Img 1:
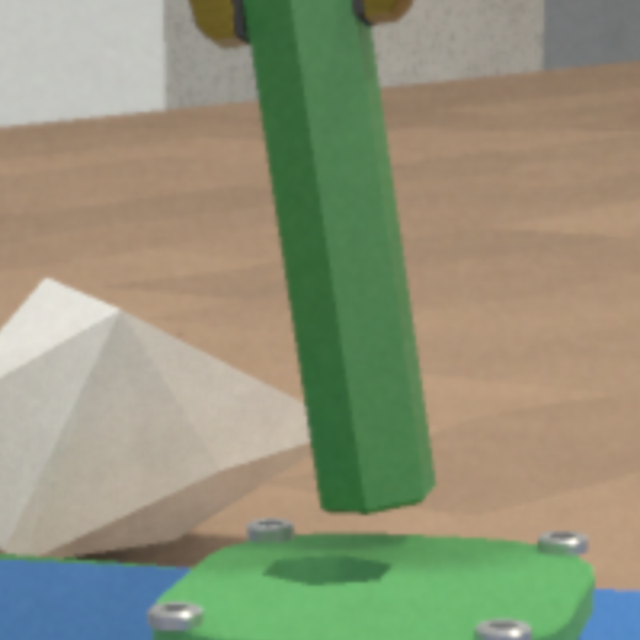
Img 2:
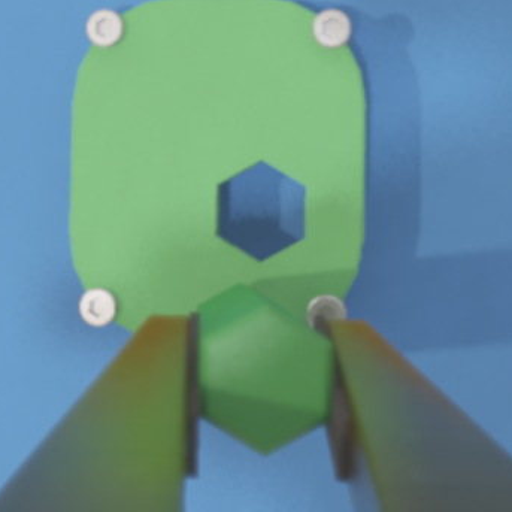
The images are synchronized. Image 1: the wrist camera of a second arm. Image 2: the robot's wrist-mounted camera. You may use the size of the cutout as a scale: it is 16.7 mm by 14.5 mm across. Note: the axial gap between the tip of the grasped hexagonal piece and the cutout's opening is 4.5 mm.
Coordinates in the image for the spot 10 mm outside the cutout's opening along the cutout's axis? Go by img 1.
(327, 488)
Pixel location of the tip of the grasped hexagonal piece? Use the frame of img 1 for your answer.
(379, 502)
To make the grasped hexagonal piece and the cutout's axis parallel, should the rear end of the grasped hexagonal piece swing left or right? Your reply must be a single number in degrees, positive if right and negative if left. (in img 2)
-8.3
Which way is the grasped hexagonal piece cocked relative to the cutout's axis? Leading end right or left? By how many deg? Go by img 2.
8.3° left
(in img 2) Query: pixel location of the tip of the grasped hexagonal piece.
(239, 330)
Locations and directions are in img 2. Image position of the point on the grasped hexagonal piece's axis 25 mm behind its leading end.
(245, 341)
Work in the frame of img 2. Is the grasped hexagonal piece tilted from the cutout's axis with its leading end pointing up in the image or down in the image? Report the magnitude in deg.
1.0° down
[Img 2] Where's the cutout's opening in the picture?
(260, 211)
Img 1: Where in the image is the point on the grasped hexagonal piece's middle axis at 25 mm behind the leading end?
(350, 307)
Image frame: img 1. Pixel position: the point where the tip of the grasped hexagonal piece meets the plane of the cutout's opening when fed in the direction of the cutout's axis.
(379, 537)
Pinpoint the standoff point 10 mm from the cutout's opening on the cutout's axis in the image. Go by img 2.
(253, 211)
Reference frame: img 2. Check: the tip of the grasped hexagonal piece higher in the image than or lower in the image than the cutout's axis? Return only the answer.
lower
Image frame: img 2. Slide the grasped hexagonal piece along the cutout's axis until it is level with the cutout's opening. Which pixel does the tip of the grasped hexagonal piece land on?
(242, 328)
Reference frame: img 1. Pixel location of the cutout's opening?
(327, 569)
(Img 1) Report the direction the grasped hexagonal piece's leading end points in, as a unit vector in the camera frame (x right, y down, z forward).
[0.17, 0.96, 0.21]
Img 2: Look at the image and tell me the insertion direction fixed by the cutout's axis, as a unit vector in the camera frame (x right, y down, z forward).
[0.16, 0.04, 0.99]
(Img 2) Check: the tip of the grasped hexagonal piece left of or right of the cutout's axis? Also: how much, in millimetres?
2.9 mm left
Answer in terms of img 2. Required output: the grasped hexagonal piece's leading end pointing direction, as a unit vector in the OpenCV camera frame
[0.02, 0.06, 1.00]
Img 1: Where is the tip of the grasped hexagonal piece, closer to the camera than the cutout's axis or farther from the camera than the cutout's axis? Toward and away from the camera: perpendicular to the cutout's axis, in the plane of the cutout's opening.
farther
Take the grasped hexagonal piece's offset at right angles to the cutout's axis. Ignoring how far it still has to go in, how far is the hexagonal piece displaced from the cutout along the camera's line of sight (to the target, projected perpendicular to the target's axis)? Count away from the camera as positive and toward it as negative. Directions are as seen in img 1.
+18.0 mm
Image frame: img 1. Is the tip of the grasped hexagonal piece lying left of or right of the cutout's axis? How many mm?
6.4 mm right
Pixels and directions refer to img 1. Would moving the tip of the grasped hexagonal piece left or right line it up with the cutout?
left
